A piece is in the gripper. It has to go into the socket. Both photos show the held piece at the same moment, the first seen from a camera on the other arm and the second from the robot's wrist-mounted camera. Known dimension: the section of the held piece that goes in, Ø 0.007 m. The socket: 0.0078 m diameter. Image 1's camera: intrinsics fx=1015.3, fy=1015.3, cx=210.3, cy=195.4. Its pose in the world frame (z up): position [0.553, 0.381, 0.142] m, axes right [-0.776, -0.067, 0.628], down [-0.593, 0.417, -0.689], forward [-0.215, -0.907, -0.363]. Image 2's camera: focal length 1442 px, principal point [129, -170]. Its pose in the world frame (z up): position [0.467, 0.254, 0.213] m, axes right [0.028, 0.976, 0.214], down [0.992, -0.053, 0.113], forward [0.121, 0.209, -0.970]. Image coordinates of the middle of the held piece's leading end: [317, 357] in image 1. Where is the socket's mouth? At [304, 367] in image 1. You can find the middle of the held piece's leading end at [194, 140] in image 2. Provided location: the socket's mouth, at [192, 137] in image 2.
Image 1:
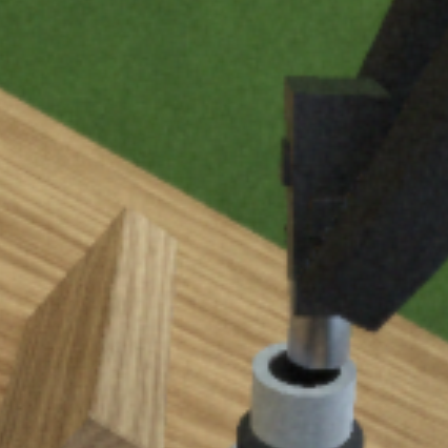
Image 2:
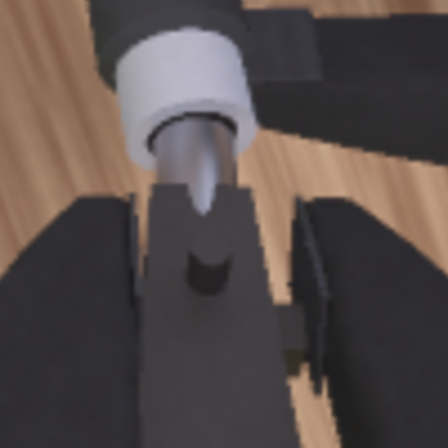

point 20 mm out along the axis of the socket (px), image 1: [314, 203]
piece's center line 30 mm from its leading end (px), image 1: [334, 91]
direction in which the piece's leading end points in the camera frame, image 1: [-0.03, 0.97, 0.26]
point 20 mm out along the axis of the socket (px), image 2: [236, 354]
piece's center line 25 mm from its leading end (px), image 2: [210, 426]
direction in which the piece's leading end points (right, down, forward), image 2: [-0.02, -0.70, 0.72]
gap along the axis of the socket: 1 mm
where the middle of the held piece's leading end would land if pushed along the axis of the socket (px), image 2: [191, 128]
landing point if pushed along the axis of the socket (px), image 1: [317, 366]
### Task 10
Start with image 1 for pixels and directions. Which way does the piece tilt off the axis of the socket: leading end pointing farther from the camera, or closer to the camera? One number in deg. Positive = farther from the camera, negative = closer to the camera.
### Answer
-8
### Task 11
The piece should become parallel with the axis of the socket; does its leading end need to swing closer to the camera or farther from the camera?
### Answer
farther
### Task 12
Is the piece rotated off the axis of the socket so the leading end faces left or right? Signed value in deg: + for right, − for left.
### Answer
0
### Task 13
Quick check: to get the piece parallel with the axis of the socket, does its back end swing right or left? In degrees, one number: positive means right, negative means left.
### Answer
0
